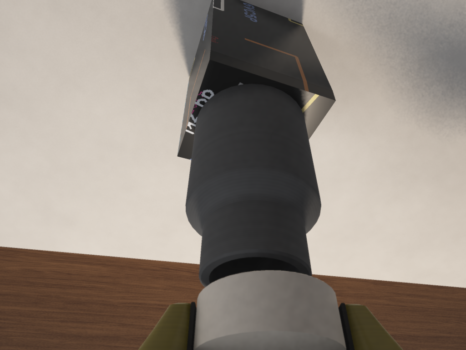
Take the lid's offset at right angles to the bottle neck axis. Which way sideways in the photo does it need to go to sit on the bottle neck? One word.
left

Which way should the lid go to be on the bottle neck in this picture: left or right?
left

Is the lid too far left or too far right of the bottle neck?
right
